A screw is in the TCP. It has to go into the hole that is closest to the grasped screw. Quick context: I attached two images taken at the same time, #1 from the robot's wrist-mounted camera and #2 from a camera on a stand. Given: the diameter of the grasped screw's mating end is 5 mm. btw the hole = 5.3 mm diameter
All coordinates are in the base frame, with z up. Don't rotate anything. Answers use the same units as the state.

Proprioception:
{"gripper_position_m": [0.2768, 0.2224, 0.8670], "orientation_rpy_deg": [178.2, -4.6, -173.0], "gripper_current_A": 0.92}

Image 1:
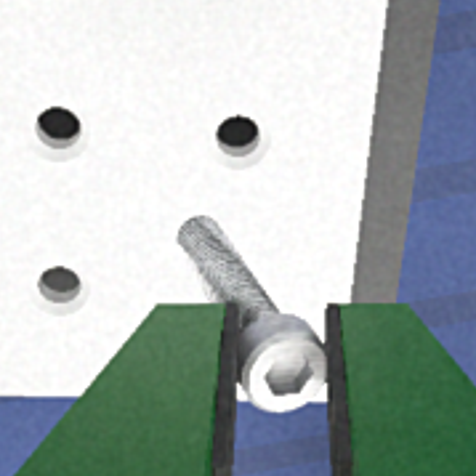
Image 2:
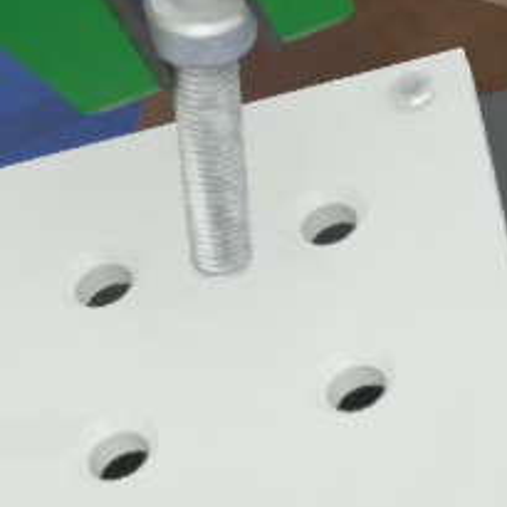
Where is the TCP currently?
[0.2768, 0.2224, 0.8670]
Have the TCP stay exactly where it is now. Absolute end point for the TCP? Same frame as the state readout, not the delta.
[0.2768, 0.2224, 0.8670]
